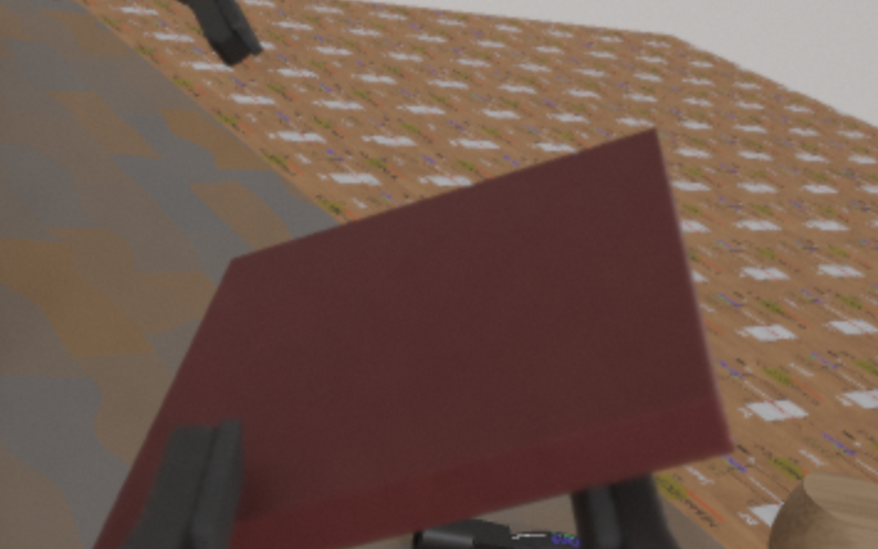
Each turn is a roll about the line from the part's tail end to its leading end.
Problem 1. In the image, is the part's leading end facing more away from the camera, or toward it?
away
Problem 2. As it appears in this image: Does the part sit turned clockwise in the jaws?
no
